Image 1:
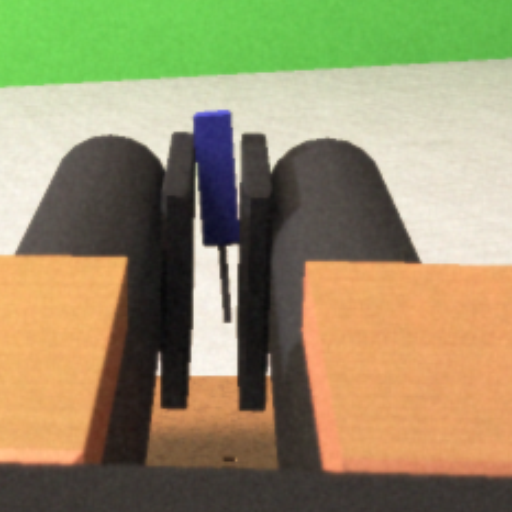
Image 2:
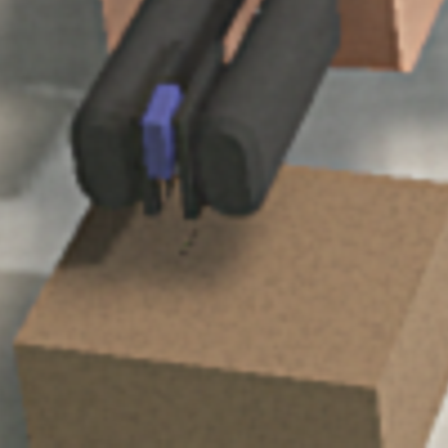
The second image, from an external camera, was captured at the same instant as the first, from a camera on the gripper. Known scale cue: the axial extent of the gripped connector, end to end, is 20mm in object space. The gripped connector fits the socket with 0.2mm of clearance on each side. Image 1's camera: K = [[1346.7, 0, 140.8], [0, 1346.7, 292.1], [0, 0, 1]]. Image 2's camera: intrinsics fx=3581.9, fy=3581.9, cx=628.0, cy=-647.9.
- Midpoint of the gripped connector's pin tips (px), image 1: (227, 318)
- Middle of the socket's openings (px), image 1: (229, 469)
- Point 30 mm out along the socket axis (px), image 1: (226, 161)
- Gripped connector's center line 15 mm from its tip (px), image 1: (216, 163)
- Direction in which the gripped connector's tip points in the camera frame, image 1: [0.08, 0.99, 0.15]
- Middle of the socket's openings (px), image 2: (187, 242)
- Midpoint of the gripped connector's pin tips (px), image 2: (170, 192)
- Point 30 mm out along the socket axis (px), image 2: (168, 94)
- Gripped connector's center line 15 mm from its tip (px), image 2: (163, 125)
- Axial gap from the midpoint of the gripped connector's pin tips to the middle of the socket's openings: 0.0139 m
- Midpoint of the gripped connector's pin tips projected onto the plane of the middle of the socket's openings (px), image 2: (179, 260)
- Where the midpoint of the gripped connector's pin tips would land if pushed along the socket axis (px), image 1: (228, 451)

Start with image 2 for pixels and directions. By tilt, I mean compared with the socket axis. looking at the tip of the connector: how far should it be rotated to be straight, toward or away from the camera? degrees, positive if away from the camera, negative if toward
-8°

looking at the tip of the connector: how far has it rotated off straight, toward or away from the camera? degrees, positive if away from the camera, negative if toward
+8°

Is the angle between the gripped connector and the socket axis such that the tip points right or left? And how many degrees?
Left, 1 degree

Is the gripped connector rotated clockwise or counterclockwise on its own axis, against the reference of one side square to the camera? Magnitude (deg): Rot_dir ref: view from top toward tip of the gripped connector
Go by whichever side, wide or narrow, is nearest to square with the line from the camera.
Unclear from this view: somewhere between 28 degrees clockwise and 18 degrees counterclockwise. I'd look again from closer, or from another side.

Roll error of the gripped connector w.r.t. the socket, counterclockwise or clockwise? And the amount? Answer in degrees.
Counterclockwise, 2 degrees

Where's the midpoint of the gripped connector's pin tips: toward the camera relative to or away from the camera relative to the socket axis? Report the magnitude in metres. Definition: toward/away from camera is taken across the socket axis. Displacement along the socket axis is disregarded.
Toward, 0.0041 m

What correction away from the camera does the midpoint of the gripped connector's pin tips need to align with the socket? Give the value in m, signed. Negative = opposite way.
0.0041

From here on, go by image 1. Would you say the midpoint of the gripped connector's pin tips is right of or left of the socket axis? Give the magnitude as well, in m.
0.0000 m
